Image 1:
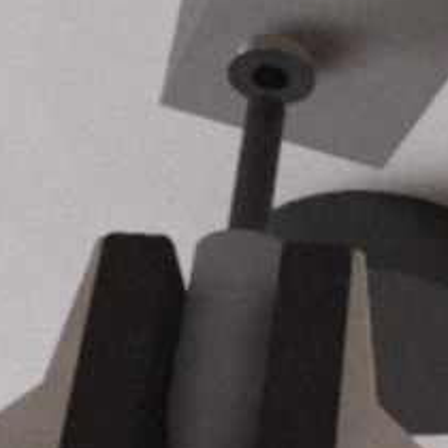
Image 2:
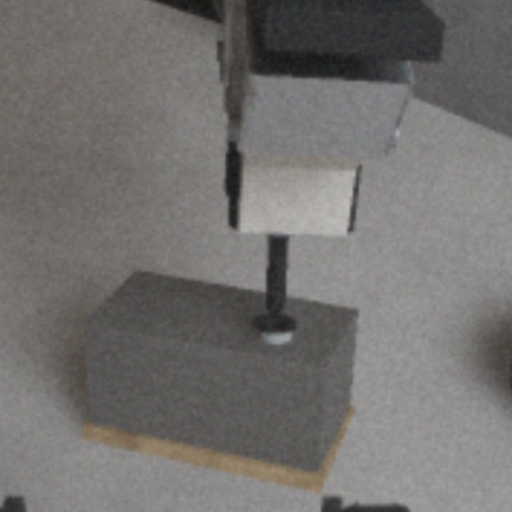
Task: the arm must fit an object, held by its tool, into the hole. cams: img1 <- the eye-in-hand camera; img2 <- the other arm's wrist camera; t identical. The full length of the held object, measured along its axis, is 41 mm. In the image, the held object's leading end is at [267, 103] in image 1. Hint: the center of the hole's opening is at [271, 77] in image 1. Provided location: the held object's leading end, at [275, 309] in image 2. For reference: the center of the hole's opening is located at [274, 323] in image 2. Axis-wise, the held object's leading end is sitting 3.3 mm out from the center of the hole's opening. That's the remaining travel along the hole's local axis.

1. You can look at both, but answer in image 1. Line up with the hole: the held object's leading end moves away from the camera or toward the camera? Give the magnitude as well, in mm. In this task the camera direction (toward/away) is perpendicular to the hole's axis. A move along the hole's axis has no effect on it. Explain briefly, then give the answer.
Image 1: tip at [267, 103], hole at [271, 77]
Image 2: tip at [275, 309], hole at [274, 323]
Let g be the gap along the axis, d the offset away from image 1's camera, and s the offset to the right in image 1
s ≈ 0.0 mm
In image 1 it looks 2.6 mm out along the axis: 0.78 g + 0.63 d = 2.6
In image 2 it looks 0.0 mm across the axis (right is positive): 1.0 d + 0.06 s = 0.0
Solving: g = 3.3 mm, d = 0.0 mm
Final answer: 0.0 mm
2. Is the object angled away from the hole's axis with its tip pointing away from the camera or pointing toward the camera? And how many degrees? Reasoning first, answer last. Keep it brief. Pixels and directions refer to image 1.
If it were straight, the object would be seen about 52° from end-on
It's seen about 53° from end-on
Its back end leans 53 - 52 = 1° away from the camera, so its tip points toward the camera
Final answer: Toward, 1°
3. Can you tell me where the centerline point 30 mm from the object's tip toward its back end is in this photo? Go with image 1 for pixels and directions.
[226, 373]
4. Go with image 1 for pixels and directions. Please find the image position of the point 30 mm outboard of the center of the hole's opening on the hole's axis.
[232, 338]
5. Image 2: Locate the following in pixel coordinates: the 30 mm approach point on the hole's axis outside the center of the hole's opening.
[280, 185]
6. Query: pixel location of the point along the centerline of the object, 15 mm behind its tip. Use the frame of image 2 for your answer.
[278, 241]
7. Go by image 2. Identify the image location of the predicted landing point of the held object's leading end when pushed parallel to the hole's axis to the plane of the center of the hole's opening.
[274, 323]
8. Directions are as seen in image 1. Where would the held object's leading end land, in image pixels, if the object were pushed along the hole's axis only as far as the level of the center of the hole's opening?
[271, 77]
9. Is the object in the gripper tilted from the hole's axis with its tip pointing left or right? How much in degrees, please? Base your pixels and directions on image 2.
0°
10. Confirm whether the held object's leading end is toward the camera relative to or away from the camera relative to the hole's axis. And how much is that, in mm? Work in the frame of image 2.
0.0 mm
